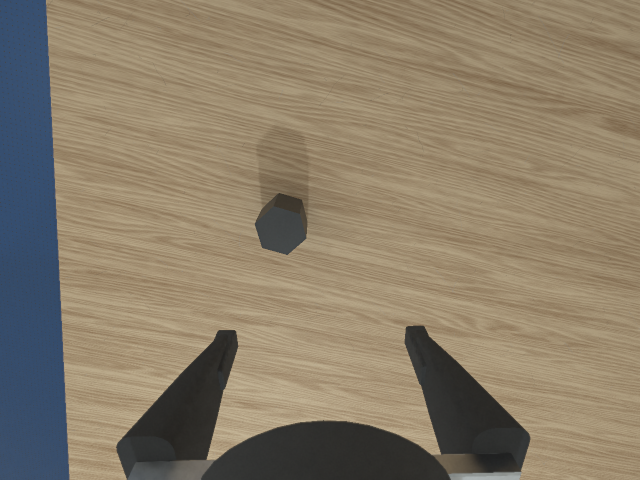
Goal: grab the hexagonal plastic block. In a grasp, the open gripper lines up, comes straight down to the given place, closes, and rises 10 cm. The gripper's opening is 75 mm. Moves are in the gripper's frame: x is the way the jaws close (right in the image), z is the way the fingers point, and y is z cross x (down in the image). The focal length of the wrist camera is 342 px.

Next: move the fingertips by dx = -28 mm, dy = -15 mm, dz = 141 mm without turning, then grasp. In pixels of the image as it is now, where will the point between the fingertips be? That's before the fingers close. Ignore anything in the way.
[284, 210]

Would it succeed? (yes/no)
yes
